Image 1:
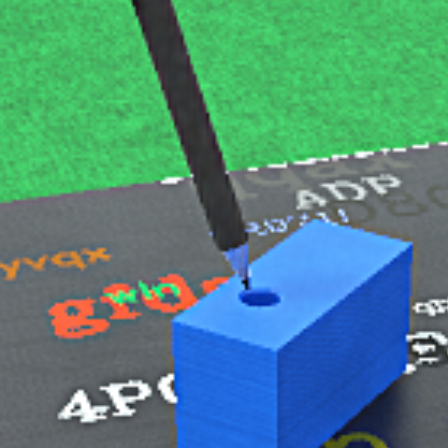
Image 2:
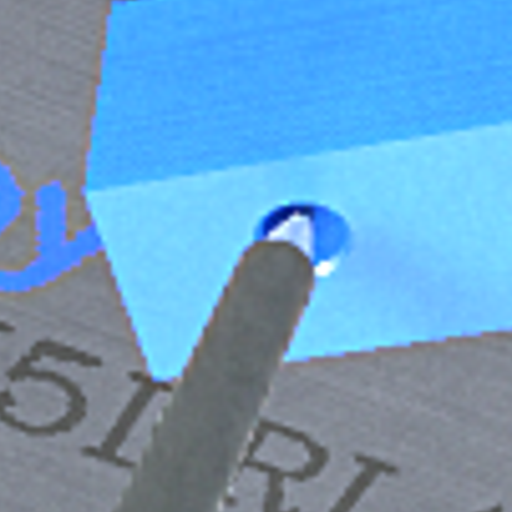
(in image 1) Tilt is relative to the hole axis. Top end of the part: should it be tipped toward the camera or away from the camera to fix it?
away
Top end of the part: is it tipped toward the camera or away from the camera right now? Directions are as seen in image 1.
toward
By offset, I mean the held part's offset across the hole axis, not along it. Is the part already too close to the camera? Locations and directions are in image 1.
No
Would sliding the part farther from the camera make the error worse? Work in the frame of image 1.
Yes
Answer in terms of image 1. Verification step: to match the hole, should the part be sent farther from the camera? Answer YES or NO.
NO
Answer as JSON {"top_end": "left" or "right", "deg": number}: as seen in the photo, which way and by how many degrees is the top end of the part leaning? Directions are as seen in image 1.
{"top_end": "left", "deg": 16}
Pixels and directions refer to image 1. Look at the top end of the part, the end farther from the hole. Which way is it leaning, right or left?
Left
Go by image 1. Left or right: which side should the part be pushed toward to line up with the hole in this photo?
right
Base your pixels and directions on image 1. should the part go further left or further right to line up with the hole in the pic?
further right
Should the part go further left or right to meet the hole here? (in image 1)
right
